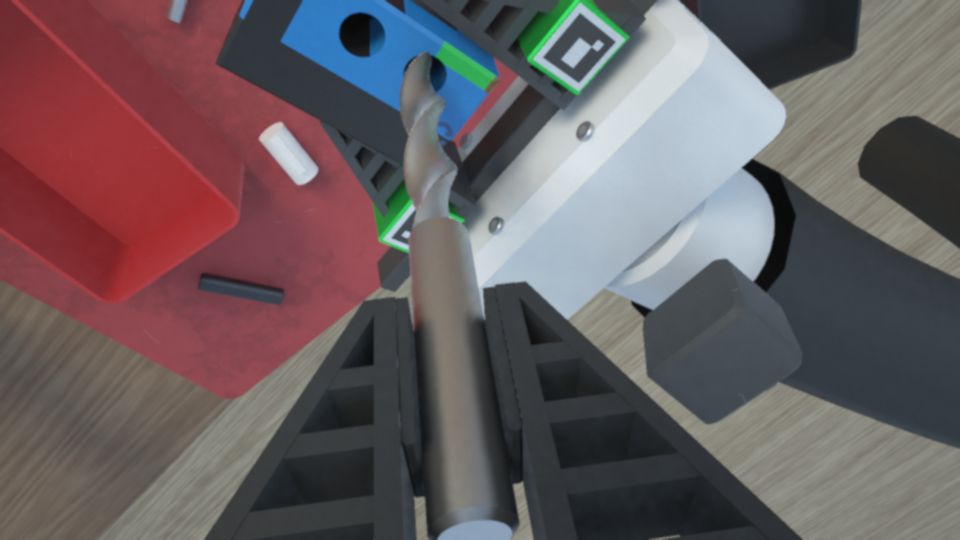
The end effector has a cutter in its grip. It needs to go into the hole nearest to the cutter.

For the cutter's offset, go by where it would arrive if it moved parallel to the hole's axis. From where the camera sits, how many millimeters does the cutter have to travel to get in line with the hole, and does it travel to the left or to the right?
1.2 mm, to the right
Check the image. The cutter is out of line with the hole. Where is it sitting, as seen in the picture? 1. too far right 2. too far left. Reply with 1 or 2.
2
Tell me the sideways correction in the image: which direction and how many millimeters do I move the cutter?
Right, 1.2 mm
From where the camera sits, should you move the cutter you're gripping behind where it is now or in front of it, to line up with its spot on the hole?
Behind
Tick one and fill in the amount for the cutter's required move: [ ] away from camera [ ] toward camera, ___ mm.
Away from camera, 1.5 mm
